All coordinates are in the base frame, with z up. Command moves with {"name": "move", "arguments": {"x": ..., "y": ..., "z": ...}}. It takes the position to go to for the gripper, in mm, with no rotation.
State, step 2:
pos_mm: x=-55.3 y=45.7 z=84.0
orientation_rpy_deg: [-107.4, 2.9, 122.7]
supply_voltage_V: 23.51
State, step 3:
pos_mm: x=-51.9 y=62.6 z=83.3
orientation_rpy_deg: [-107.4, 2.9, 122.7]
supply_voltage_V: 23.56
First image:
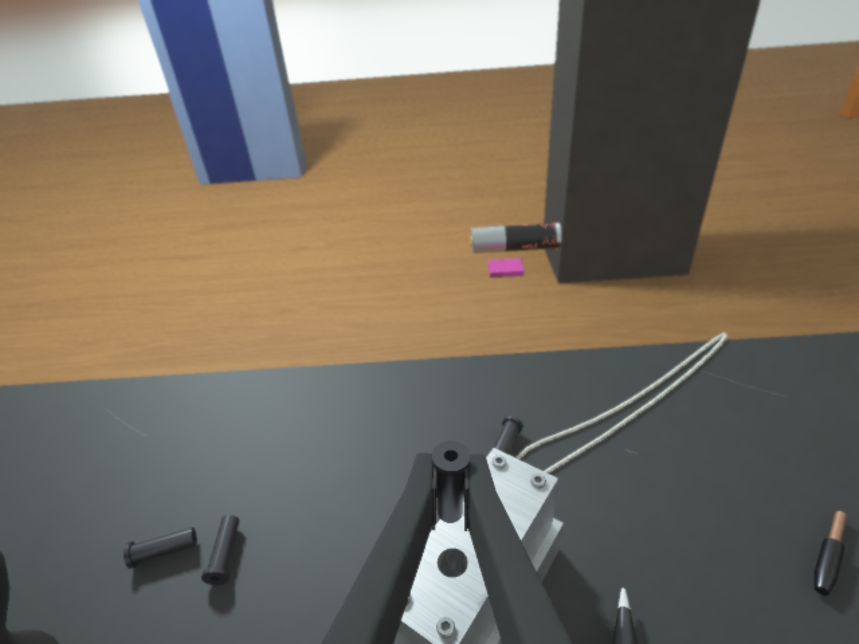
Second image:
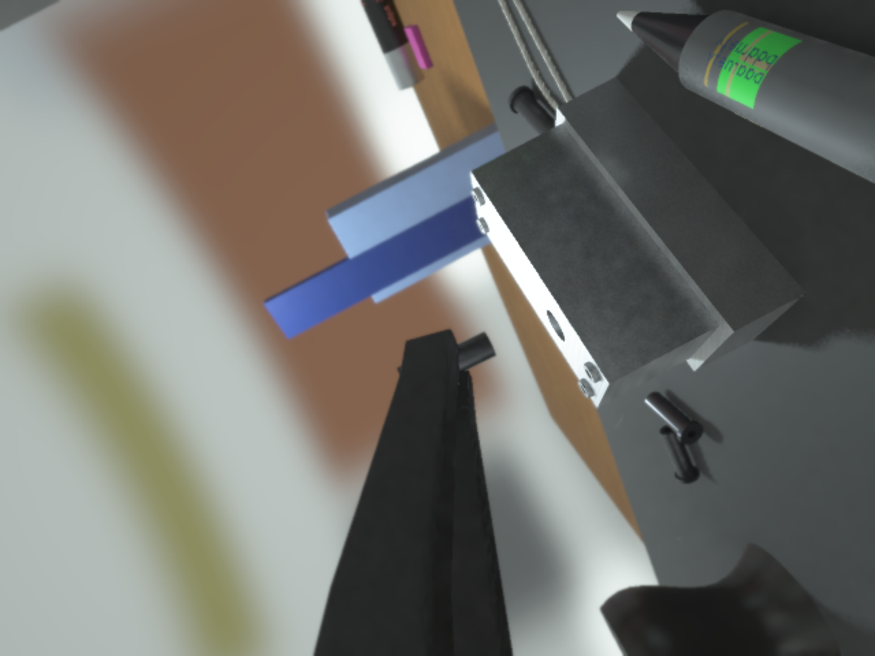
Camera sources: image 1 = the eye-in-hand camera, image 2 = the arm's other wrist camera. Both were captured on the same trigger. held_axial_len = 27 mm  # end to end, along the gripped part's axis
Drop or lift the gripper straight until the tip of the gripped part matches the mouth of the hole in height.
{"name": "move", "arguments": {"x": -51.9, "y": 62.6, "z": 65.0}}
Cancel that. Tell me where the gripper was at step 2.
x=-55.3 y=45.7 z=84.0
